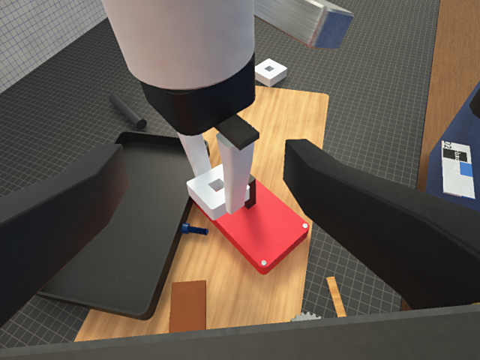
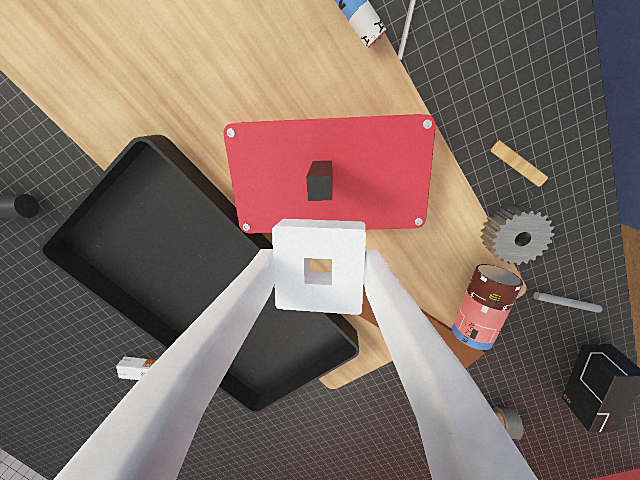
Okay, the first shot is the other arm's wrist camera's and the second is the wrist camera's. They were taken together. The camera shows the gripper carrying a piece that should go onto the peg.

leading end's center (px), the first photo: (218,196)
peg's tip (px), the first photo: (247,178)
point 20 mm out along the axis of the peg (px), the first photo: (246,166)
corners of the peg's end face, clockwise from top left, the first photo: (239,178), (247,171), (255,178), (246,185)
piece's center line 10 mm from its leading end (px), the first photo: (218,189)
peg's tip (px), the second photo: (319,188)
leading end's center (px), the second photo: (322,260)
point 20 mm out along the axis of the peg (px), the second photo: (317,199)
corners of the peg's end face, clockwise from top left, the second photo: (306,176), (331,175), (332,200), (307,201)
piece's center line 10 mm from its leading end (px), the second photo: (319,267)
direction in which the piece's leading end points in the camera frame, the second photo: [0.12, -0.29, 0.95]
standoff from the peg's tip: 4.8 mm
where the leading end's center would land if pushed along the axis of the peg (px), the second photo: (322,255)
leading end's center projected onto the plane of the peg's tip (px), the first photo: (219,198)
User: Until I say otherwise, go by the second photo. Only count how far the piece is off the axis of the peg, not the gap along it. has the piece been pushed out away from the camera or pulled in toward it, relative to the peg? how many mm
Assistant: pushed out away from the camera, 37.4 mm
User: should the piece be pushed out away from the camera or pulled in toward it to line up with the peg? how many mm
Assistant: pulled in toward the camera, 37.4 mm
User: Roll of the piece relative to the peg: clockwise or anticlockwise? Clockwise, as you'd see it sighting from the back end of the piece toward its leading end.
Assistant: clockwise
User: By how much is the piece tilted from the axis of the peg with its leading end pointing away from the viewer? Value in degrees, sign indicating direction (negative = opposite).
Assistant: 6
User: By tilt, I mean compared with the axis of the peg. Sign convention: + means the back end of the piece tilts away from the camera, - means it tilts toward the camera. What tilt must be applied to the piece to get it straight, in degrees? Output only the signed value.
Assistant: +6
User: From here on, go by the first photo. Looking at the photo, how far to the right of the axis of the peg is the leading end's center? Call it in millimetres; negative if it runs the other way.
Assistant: -31.0
